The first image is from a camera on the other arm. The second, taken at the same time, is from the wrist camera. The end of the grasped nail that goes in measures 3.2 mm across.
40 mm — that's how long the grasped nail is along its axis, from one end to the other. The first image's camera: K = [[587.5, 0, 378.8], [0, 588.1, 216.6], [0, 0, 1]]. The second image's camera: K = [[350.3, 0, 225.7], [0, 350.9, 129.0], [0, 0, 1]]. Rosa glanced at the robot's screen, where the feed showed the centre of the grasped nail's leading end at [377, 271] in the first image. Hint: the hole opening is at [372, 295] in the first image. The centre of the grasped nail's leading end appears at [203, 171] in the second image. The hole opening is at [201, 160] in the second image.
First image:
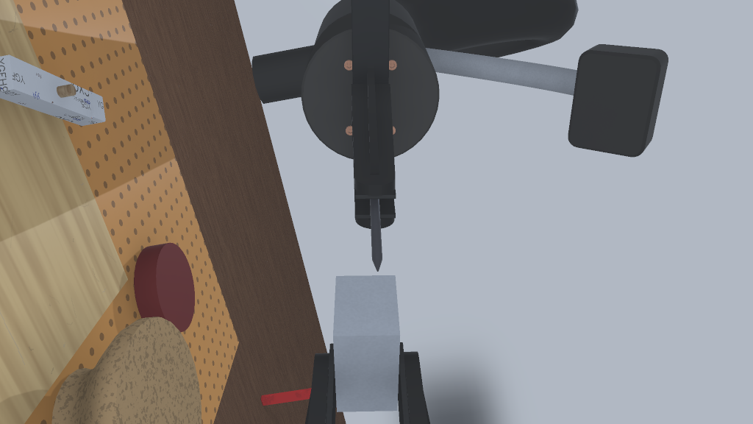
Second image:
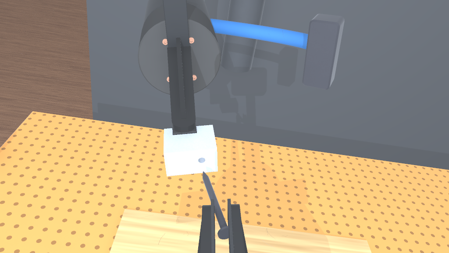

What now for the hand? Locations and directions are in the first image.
Tilt the grasped nail's back end 9.2° farther from the camera, pivoting on its leading end. Move the grasped nail 2 mm left. Then push it straight in.
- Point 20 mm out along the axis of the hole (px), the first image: [371, 252]
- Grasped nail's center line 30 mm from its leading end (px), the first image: [374, 203]
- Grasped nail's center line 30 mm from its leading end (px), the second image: [219, 215]
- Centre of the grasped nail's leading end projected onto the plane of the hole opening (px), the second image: [201, 158]
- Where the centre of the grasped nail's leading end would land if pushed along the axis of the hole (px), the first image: [378, 295]
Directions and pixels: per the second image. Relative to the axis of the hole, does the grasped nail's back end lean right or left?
Right
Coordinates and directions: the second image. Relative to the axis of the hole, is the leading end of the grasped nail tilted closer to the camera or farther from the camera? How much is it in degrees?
Closer, 0.8°
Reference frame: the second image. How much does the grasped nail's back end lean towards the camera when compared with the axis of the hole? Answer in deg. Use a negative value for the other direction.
-0.8
